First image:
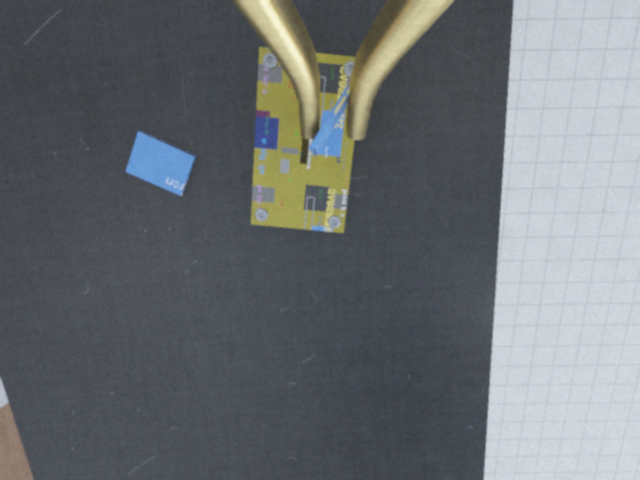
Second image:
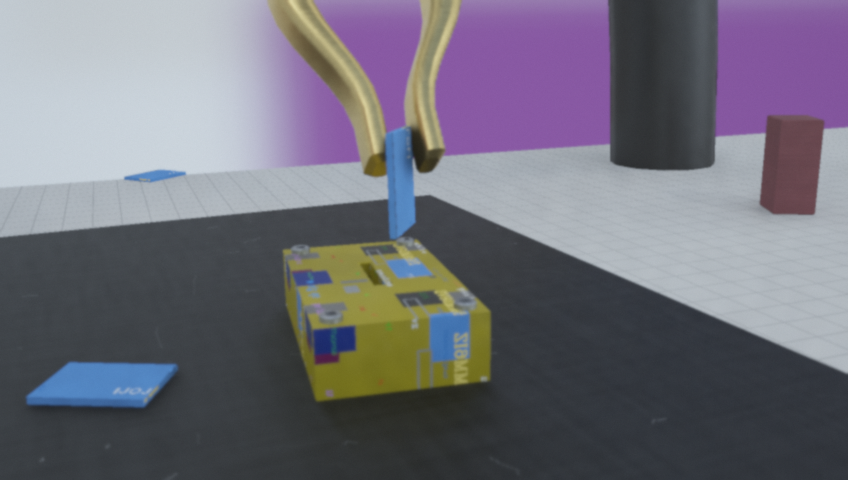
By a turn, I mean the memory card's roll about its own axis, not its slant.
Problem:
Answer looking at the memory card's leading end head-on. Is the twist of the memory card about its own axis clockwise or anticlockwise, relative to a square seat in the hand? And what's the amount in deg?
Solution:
Anticlockwise, 32°
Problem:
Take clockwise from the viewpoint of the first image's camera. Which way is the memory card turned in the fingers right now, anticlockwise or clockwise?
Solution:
Clockwise
